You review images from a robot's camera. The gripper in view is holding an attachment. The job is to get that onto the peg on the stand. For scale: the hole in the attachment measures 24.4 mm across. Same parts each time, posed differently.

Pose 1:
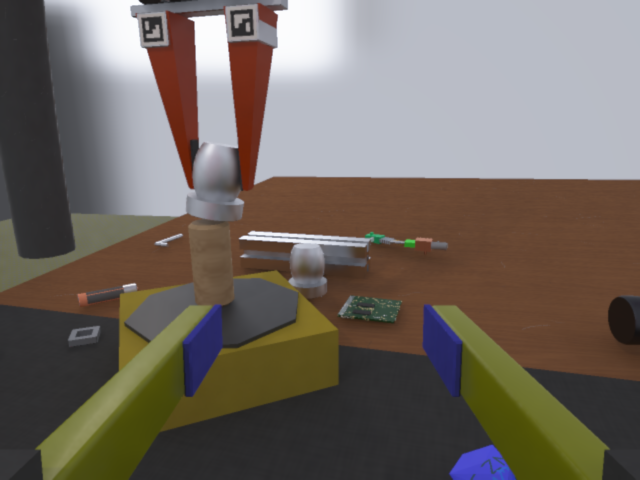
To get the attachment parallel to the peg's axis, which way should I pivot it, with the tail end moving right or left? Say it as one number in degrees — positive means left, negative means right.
+11

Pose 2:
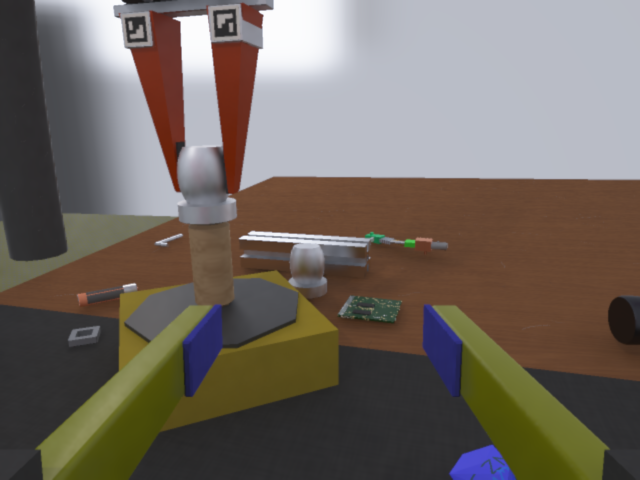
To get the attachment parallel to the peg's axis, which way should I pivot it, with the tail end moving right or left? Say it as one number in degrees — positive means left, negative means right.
0

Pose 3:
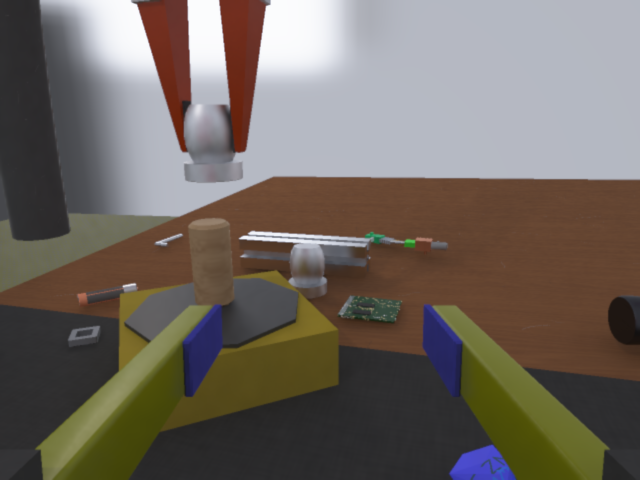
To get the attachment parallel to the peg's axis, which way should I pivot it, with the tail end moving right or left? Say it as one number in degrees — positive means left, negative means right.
0

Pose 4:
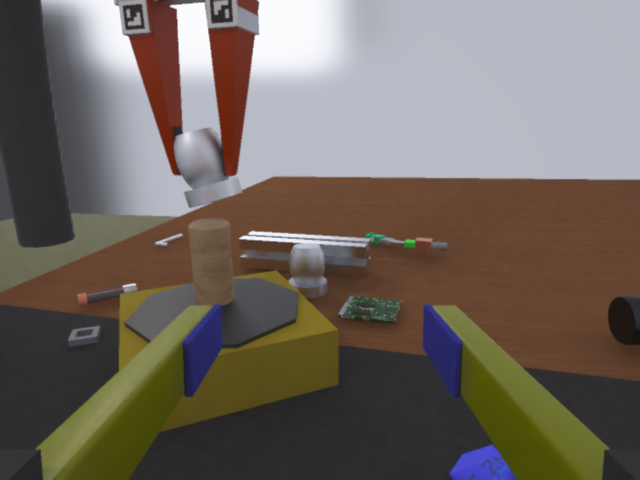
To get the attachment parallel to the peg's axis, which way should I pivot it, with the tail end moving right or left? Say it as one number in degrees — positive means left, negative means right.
-13

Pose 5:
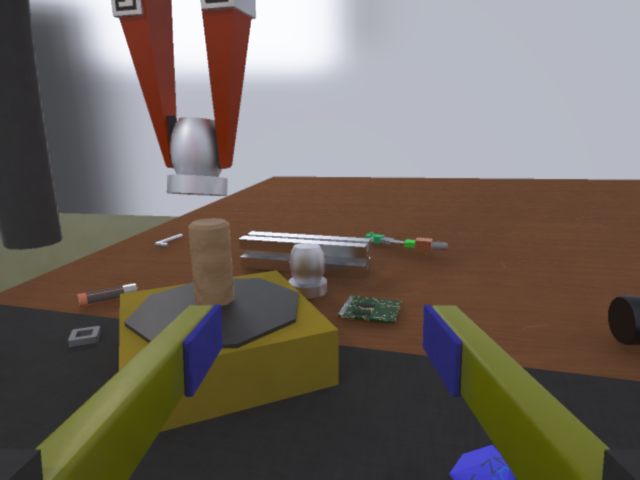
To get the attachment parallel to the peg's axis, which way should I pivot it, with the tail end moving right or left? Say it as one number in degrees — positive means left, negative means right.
+6

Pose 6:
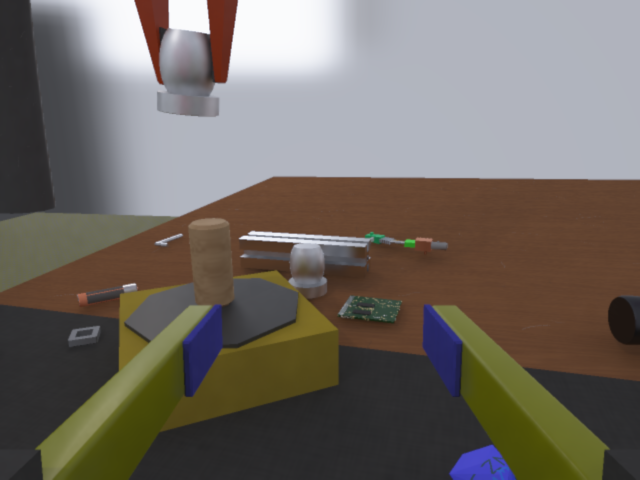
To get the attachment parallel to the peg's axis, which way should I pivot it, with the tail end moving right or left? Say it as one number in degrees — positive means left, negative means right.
+6

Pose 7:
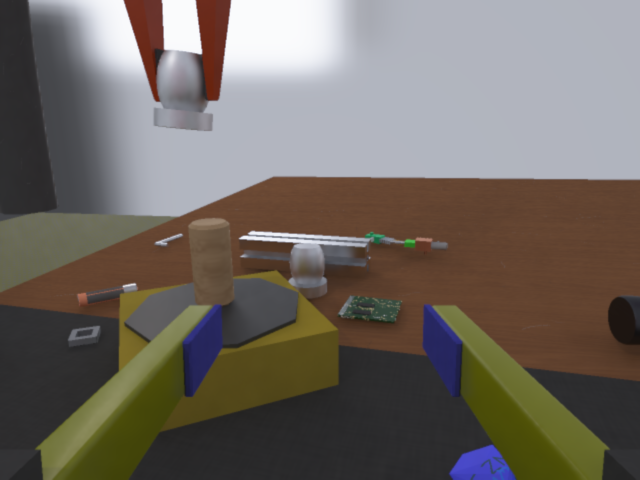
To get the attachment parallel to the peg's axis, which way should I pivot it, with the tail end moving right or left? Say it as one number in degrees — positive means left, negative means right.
+7

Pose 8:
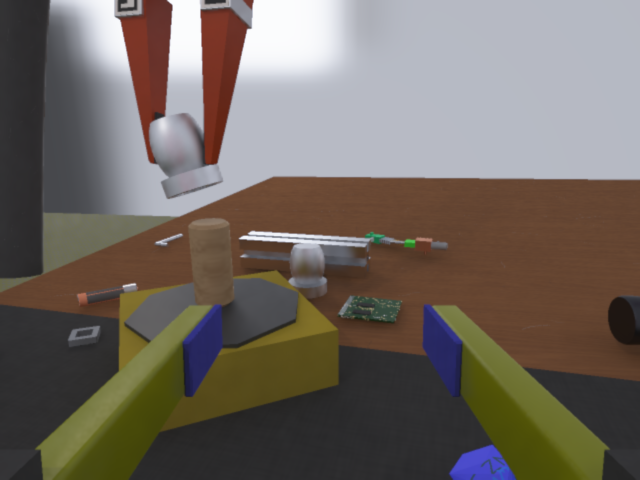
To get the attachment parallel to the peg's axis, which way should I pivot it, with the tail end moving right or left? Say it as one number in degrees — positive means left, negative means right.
-15
